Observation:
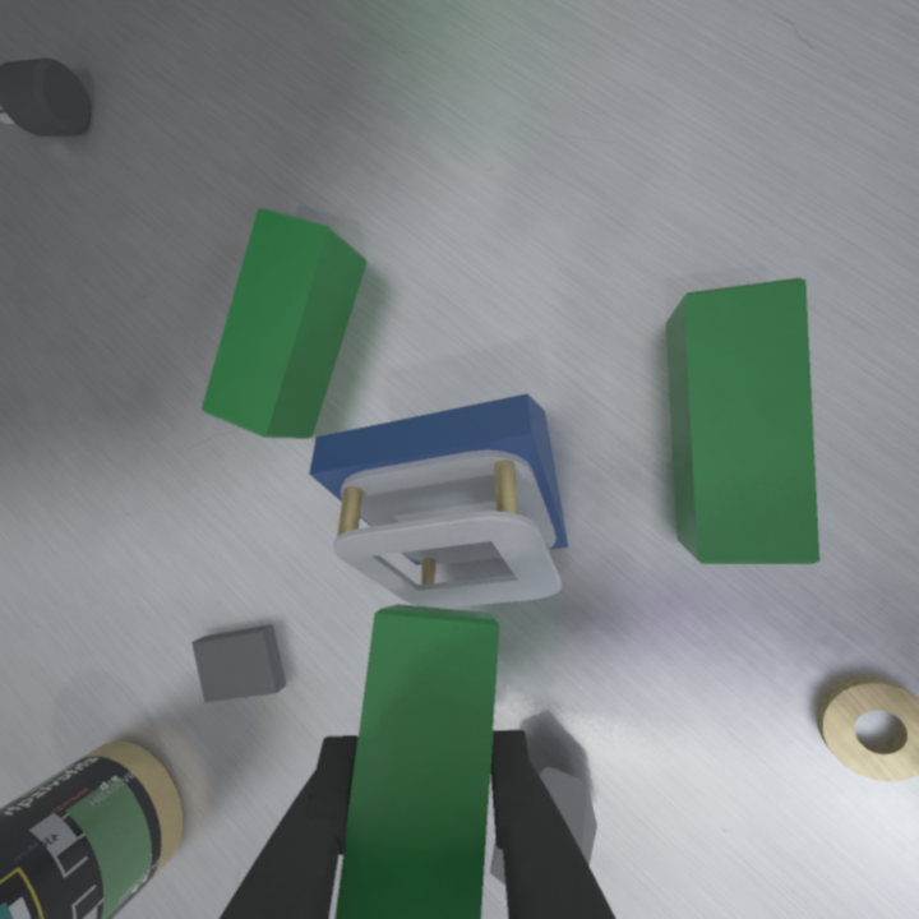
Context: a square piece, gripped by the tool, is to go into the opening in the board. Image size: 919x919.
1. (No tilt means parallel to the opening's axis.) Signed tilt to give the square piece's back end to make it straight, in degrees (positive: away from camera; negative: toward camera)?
-17°
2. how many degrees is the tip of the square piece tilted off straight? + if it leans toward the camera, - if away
+17°
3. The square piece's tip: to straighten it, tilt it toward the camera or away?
Away, by 17°.
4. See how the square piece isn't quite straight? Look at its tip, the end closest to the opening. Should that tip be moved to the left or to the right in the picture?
Left
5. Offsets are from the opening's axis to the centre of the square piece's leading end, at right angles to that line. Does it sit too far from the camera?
No.
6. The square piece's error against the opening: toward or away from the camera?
Toward
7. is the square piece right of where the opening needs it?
no
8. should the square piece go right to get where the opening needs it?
yes
